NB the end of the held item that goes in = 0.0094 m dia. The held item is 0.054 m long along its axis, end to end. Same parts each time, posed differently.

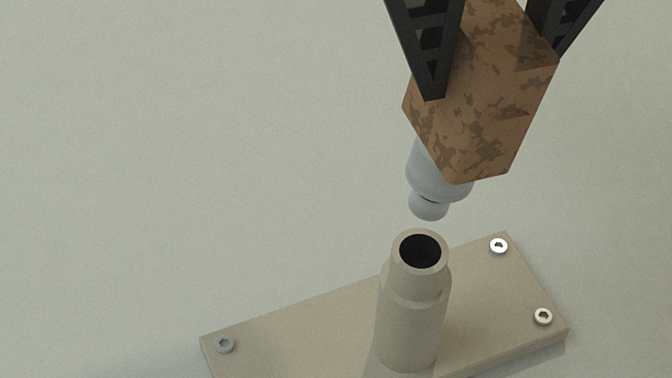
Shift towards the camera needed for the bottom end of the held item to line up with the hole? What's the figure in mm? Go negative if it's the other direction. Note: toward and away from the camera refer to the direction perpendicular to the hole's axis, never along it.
4
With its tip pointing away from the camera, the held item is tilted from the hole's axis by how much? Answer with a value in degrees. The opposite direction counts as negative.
-4

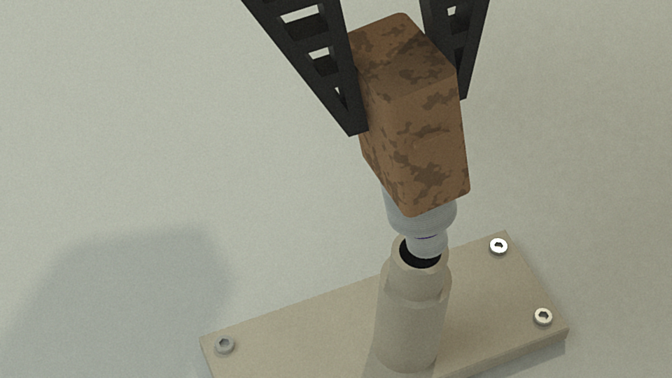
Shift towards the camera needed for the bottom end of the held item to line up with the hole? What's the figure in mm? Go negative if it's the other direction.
-3
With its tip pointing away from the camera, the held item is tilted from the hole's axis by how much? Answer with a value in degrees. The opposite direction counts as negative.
-5

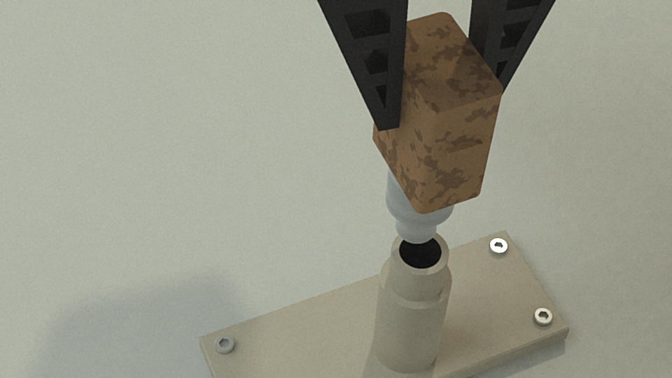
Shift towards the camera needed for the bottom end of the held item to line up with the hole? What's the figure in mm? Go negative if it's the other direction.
2
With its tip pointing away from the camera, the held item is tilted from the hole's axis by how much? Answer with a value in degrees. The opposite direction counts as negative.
0

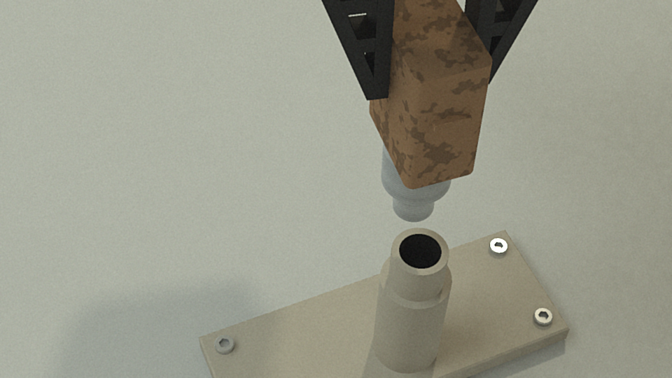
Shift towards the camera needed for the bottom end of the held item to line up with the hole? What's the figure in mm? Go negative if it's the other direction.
3

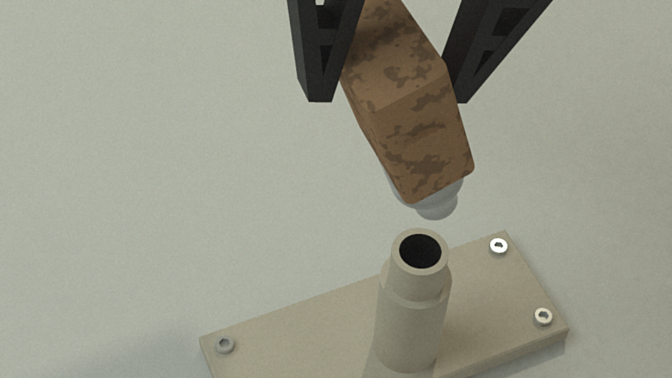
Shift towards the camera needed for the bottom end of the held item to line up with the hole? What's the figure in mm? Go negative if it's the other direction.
-4
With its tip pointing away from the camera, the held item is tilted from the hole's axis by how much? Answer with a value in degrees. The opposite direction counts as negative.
10

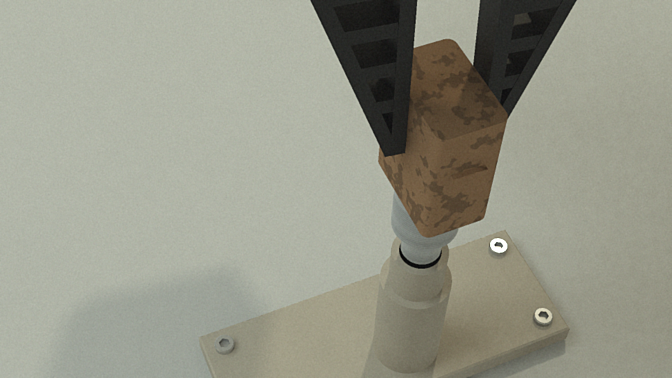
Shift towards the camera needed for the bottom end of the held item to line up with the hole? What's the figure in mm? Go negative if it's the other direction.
0
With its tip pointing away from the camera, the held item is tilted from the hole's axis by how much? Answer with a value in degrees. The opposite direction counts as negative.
0

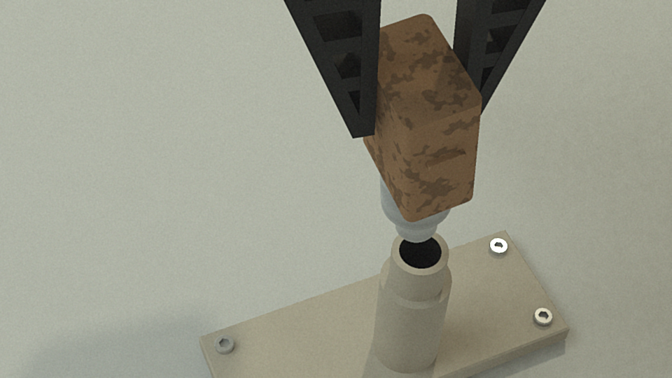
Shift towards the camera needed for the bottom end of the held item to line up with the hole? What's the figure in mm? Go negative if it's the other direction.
-1
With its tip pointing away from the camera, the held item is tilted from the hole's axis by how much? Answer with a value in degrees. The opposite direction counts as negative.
5

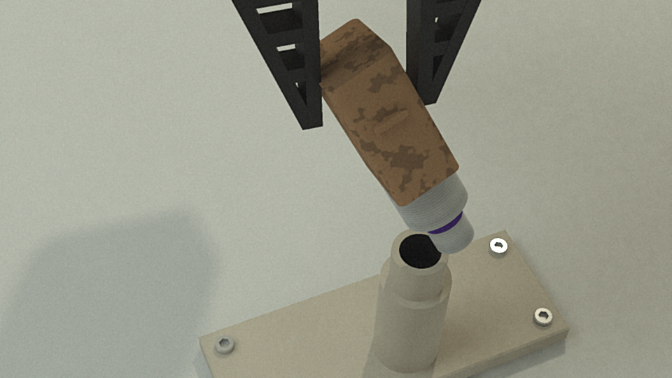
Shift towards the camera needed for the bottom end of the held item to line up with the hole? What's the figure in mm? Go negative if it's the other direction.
-1
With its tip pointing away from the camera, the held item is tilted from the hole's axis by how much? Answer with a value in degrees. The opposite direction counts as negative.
-10
